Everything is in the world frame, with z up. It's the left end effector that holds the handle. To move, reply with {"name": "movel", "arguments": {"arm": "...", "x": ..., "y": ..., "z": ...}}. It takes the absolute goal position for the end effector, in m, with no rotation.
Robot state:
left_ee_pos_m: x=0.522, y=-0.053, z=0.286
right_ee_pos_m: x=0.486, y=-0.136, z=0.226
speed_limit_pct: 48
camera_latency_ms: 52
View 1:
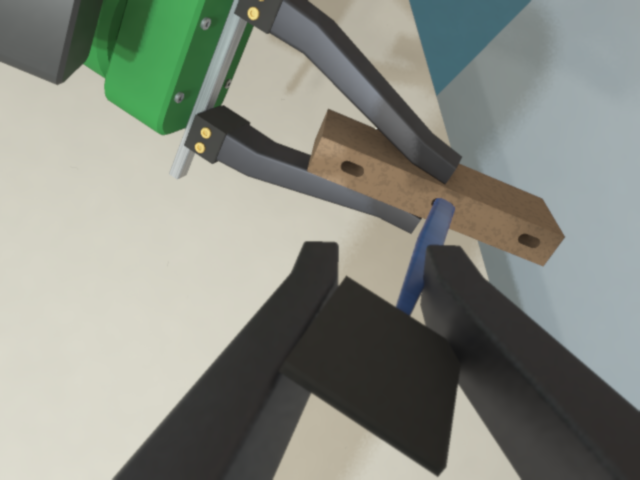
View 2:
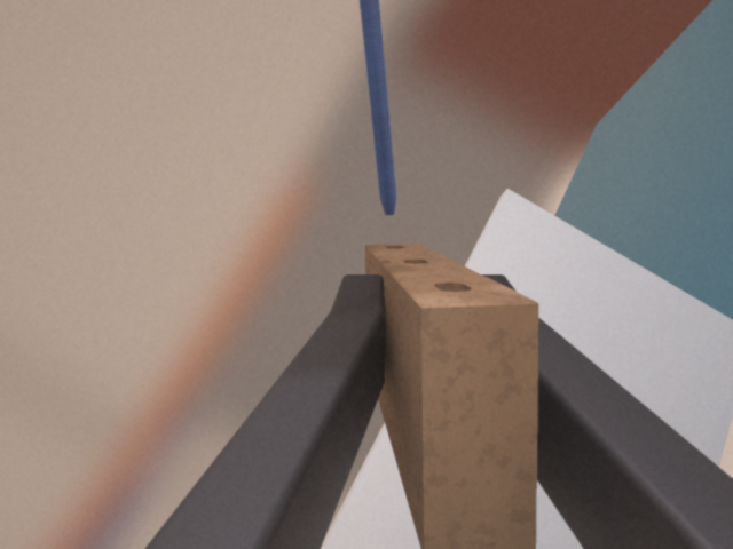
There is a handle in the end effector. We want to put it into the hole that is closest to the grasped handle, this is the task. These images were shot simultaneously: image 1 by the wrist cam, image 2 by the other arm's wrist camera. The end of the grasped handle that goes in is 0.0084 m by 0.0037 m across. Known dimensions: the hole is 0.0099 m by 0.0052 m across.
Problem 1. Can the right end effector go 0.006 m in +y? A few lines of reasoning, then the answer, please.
Now at x=0.486, y=-0.136, z=0.226
Move by x=0.000, y=0.006, z=0.000
x: 0.486 + 0.000 = 0.486
y: -0.136 + 0.006 = -0.130
z: 0.226 + 0.000 = 0.226
Final answer: {"name": "movel", "arguments": {"arm": "right", "x": 0.486, "y": -0.130, "z": 0.226}}
